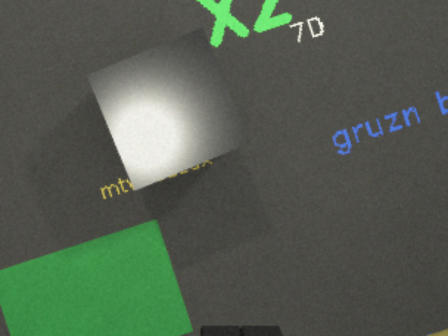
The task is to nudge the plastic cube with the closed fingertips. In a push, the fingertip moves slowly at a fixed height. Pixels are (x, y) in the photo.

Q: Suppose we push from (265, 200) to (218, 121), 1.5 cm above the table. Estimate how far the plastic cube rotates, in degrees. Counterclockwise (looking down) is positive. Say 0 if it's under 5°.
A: 27
